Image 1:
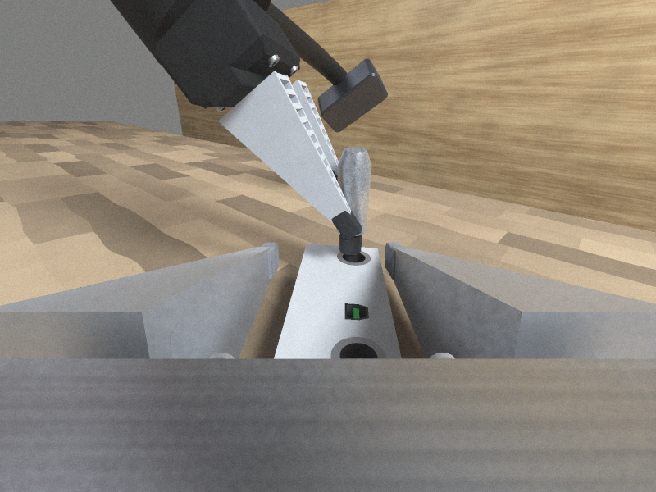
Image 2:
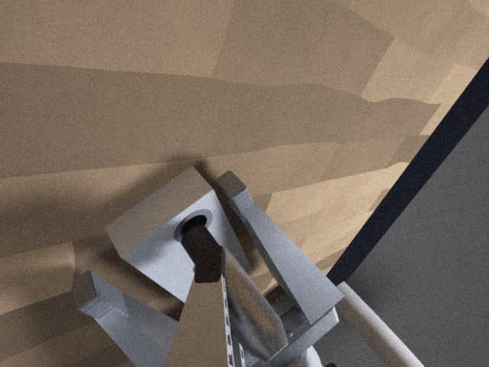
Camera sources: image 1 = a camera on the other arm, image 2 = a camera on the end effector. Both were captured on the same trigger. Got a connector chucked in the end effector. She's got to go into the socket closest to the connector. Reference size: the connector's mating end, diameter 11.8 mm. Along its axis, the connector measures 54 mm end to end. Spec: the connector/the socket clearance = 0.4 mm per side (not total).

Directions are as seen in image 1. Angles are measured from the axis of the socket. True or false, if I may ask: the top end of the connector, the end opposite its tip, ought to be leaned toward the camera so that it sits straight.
False
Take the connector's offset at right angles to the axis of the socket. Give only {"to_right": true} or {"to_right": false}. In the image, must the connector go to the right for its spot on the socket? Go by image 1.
{"to_right": true}
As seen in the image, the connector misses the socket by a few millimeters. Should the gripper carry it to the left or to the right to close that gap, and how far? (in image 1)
To the right, 2.3 mm
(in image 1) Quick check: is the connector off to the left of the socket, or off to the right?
It's off to the left.
